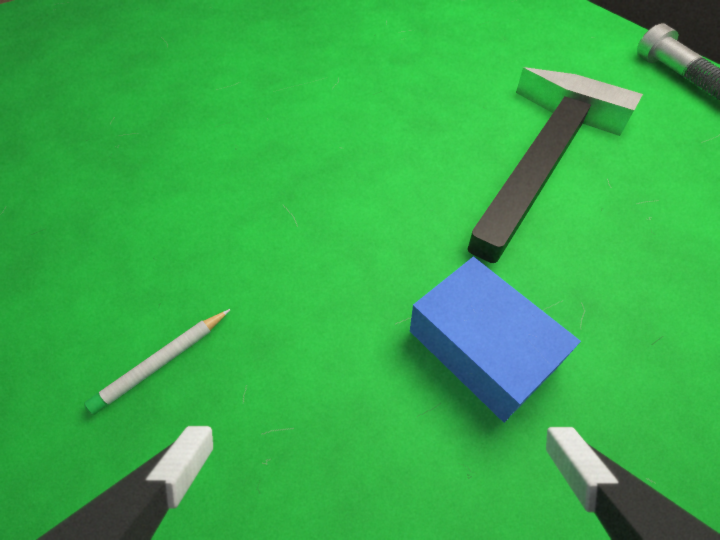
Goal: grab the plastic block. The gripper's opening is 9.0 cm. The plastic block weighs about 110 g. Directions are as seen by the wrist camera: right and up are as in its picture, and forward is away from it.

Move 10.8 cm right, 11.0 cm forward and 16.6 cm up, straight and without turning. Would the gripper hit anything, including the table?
No.
